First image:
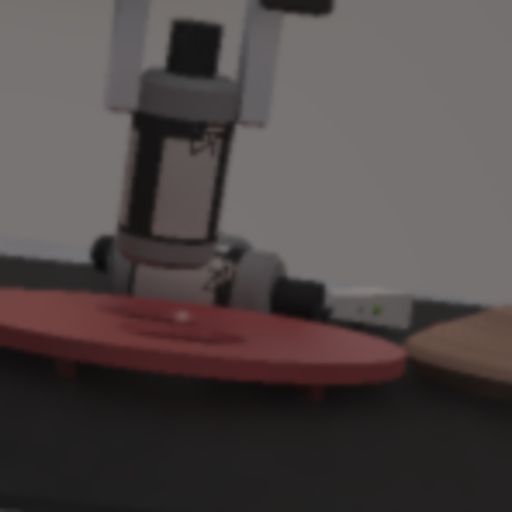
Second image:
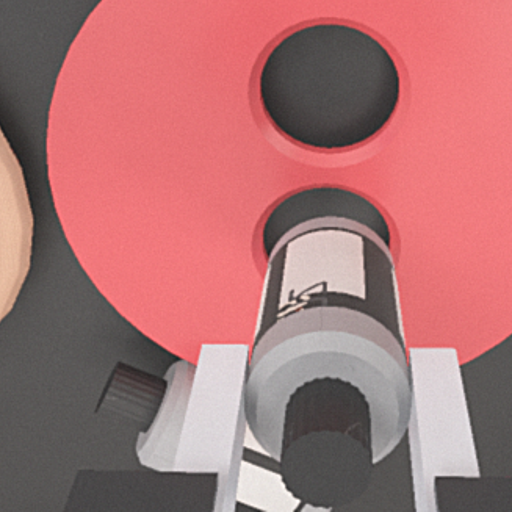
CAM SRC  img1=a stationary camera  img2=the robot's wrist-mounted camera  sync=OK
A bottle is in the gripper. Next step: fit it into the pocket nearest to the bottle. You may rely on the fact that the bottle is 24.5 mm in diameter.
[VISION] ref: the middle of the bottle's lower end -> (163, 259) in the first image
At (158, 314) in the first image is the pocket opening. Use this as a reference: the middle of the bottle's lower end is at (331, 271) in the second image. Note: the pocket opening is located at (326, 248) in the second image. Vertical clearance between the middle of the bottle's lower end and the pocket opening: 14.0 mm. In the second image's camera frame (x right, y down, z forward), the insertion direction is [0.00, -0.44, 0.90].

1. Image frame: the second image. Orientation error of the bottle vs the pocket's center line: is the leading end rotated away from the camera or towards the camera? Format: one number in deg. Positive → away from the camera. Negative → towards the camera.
+8
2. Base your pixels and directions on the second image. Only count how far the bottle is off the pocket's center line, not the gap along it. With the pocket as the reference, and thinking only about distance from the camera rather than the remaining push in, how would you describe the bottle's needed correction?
Further from the camera
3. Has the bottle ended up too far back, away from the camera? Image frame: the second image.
No
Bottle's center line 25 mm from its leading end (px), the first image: (178, 158)
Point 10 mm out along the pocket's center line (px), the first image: (163, 274)
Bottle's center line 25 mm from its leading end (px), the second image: (329, 339)
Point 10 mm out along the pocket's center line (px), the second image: (325, 276)
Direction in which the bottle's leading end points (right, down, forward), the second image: [0.00, -0.30, 0.95]
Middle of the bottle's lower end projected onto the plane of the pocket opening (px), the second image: (332, 232)
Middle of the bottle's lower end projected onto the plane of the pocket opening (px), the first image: (156, 316)
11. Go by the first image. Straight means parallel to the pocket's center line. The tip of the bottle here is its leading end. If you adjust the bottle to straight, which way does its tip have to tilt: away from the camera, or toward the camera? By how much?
Toward the camera, 8 degrees
